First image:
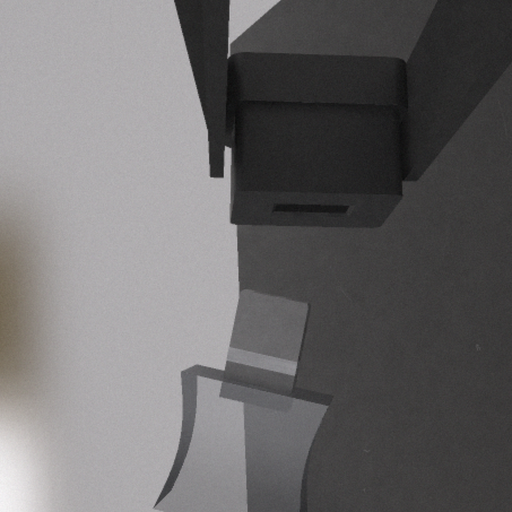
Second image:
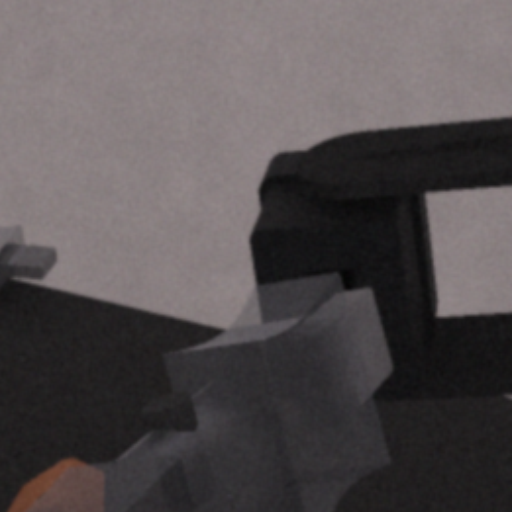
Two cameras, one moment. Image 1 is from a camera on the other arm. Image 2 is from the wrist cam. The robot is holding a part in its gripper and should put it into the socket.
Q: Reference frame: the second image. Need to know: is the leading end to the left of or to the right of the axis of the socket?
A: Right
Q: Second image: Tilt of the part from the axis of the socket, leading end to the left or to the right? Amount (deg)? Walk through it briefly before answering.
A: Leading end at (366, 330)
30 mm back along its center line: (263, 431)
If it were straight, that would be at (336, 477)
The difference has a component of 82.0 px to the left
At about 9.24 px/mm, that's 82.0 / 9.24 = 8.9 mm
Its rear end leans asin(8.9 / 30) = 17° that way, so its leading end points to the right
Answer: 17° right
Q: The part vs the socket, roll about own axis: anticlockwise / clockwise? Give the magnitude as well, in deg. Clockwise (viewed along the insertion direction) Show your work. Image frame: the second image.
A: Across its leading end, its midline runs from (355, 291) to (376, 369)
Matched to the socket, that would run from (363, 290) to (369, 369)
So it's rolled about 12° anticlockwise
Answer: 12° anticlockwise
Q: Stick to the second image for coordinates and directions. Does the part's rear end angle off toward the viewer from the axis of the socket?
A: Yes
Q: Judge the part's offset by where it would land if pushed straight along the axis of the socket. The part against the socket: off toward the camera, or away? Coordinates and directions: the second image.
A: toward the camera
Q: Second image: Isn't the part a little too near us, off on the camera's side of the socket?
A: Yes
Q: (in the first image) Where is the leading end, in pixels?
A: (276, 296)
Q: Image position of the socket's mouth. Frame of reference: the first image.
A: (312, 210)
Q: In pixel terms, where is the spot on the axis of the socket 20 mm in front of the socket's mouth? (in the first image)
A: (313, 325)
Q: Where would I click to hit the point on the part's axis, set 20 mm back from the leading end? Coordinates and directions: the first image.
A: (252, 419)
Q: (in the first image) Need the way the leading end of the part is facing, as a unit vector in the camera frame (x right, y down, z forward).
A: [0.20, -0.98, 0.06]
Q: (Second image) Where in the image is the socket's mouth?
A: (334, 313)
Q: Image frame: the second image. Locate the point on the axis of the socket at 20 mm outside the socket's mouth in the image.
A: (314, 394)
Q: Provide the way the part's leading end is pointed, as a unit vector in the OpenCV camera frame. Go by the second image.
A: [0.35, -0.12, 0.93]
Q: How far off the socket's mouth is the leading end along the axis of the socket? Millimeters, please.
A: 16.5 mm
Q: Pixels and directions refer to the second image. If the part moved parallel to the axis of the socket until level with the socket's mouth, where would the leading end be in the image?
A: (378, 268)
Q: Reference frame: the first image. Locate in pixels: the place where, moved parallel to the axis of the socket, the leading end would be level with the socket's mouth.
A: (276, 198)
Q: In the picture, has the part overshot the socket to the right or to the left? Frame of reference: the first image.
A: It has overshot to the left.
